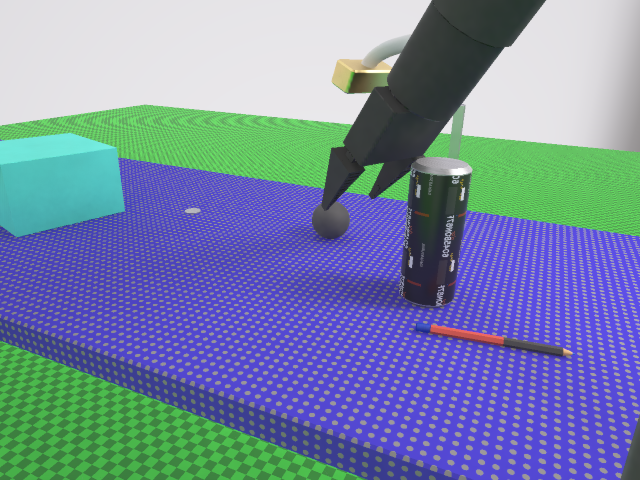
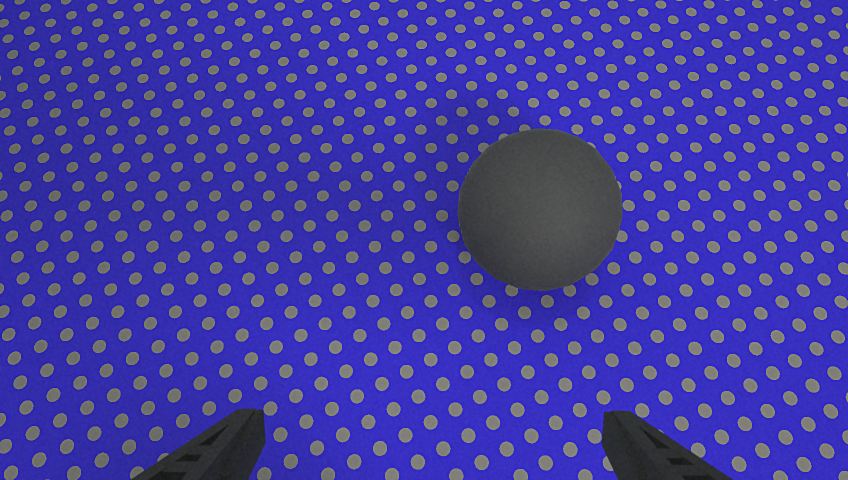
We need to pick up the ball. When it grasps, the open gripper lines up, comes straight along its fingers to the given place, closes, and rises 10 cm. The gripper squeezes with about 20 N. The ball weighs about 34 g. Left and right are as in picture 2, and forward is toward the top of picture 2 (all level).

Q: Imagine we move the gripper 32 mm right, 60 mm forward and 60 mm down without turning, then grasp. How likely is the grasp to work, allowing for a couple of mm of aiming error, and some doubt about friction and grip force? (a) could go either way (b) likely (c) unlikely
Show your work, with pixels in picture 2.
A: Open fingertips: (434, 239) and (634, 239)
Their height above the table: 10 mm
Way in: clear.
The fingers overlap it by 32 mm from their tips.
Width at the pads: 44 mm
Once gripped, the pads press on it about 20° from head-on.
Weight: about 34 g
Center of mass: (537, 210)
The pads can hold that.
Answer: b

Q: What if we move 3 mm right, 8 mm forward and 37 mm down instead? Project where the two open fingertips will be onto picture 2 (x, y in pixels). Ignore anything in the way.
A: (317, 400) and (570, 402)

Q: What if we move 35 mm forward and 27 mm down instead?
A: (306, 286) and (558, 287)

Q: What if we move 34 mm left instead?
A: (84, 425) and (418, 427)

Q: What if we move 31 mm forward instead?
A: (279, 267) and (585, 267)
